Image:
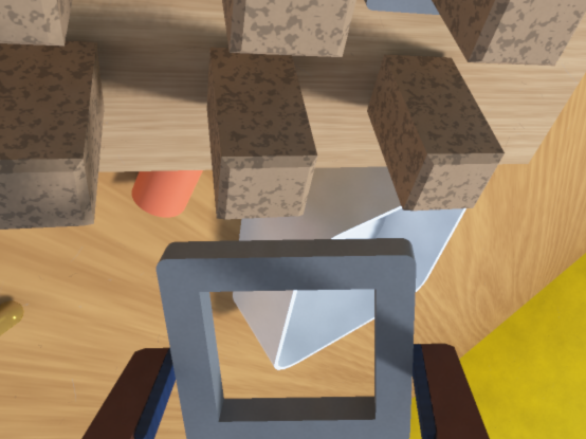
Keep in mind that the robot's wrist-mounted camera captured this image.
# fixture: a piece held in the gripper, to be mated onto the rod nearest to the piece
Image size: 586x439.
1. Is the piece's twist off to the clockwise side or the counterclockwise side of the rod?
counterclockwise
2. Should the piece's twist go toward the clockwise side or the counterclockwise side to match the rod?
clockwise
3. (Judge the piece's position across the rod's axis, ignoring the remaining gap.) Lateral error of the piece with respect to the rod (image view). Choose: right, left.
Right
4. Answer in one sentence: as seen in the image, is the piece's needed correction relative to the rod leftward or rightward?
Its needed correction is leftward.
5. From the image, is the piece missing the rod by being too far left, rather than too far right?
No
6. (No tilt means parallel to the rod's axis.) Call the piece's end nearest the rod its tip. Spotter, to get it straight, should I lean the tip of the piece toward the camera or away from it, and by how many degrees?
Toward the camera, 25°
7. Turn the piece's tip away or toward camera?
toward
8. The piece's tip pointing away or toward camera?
away
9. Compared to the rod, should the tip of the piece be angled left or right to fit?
Left.
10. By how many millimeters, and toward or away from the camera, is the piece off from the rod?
1 mm toward the camera.
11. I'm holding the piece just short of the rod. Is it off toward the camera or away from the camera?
It's off toward the camera.
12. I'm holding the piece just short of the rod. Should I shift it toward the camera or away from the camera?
I should shift it away from the camera.
